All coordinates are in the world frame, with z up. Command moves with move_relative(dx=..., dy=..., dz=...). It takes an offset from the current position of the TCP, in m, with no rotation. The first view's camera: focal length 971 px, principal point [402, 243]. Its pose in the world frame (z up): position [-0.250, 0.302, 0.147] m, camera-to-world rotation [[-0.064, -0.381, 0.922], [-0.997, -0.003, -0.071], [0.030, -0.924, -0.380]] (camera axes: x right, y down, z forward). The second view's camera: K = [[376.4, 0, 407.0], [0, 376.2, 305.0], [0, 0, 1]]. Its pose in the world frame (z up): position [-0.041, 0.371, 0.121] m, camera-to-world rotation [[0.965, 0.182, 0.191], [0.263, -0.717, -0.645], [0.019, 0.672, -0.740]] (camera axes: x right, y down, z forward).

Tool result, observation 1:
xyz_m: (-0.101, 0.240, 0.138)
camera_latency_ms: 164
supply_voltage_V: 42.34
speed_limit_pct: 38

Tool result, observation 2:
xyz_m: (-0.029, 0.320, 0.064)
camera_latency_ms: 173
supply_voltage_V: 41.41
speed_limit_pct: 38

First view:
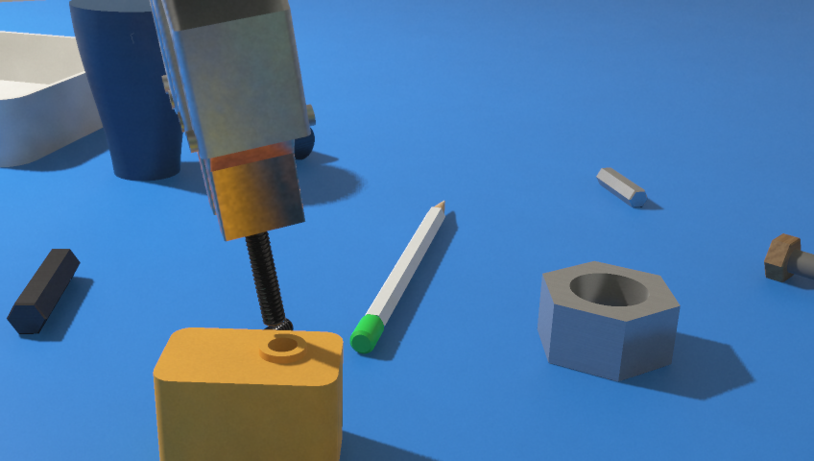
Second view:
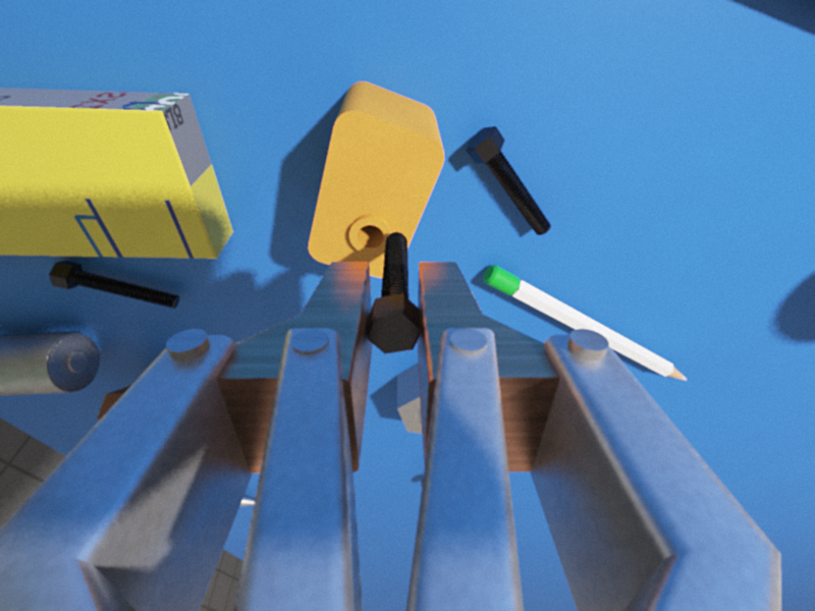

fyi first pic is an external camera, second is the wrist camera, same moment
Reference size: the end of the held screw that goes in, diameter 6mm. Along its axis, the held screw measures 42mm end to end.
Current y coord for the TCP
0.320 m
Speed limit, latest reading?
38%
